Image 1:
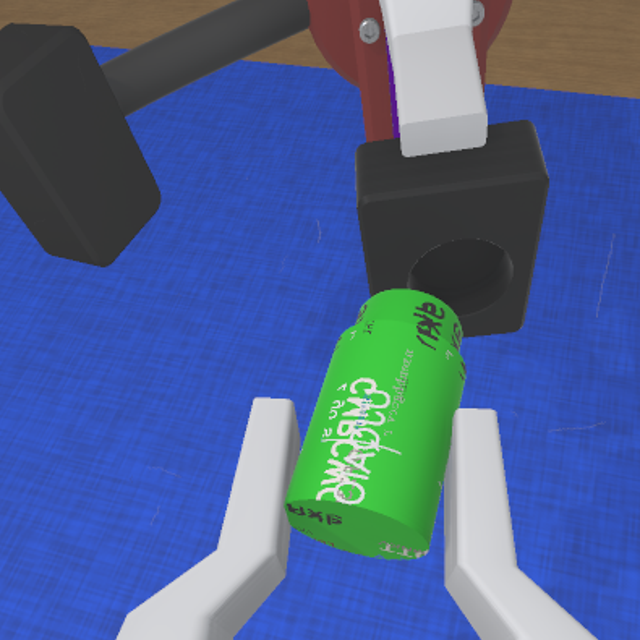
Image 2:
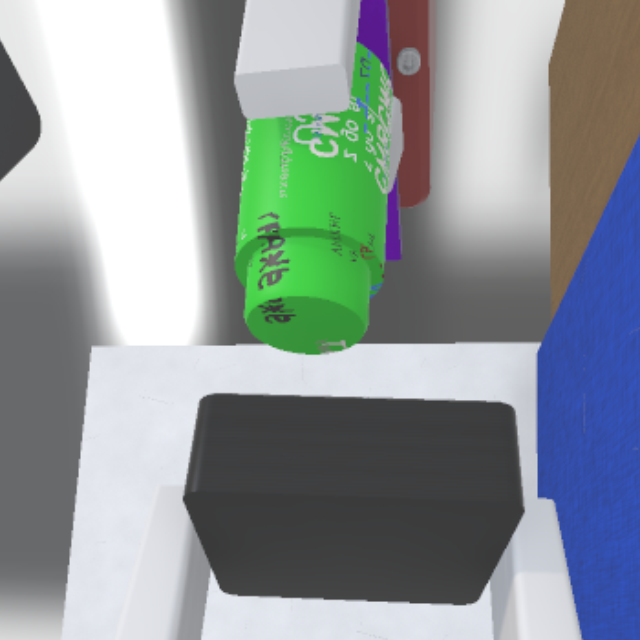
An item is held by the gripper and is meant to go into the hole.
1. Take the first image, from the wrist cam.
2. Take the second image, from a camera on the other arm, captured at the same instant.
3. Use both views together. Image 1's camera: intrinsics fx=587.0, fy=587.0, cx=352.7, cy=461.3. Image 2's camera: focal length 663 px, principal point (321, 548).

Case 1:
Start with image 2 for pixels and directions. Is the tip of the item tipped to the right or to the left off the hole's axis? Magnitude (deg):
0°
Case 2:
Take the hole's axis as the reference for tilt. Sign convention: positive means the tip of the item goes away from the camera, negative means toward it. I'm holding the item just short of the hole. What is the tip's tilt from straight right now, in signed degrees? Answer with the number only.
16
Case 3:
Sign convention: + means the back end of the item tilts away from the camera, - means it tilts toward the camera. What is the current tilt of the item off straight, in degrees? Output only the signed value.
-16
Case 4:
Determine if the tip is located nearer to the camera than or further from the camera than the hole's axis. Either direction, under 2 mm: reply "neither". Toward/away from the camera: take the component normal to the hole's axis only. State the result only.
Nearer
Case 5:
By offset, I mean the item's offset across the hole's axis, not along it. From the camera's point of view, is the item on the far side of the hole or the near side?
The near side
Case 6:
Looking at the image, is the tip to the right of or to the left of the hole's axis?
Left
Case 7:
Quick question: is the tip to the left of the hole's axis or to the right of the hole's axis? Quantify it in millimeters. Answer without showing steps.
11 mm left
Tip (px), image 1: (410, 324)
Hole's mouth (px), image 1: (459, 281)
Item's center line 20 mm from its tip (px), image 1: (385, 416)
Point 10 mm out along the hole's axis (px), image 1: (465, 317)
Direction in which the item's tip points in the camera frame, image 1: [0.25, -0.88, 0.41]
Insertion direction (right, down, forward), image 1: [-0.02, -0.88, 0.47]
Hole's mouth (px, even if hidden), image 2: (365, 471)
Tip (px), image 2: (305, 327)
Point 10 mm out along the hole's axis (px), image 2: (366, 420)
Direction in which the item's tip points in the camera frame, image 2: [-0.06, 0.99, -0.16]
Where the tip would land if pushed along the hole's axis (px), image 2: (297, 427)
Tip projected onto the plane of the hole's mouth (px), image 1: (403, 250)
